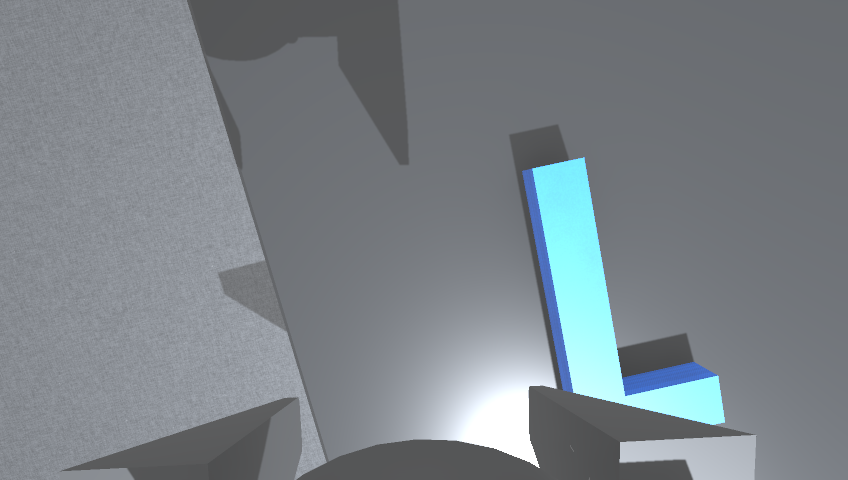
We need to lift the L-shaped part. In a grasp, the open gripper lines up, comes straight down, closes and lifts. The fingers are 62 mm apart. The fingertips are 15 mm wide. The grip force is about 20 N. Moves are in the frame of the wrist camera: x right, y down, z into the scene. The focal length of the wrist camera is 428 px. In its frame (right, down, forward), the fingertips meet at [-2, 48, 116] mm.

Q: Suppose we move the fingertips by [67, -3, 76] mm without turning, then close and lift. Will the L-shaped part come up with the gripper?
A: Yes.

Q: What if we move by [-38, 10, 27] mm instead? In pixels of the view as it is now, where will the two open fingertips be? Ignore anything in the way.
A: [209, 418] and [397, 409]

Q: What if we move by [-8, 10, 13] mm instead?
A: [285, 437] and [490, 426]

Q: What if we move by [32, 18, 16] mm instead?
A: [421, 459] and [620, 448]

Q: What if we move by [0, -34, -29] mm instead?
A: [259, 313] and [562, 301]
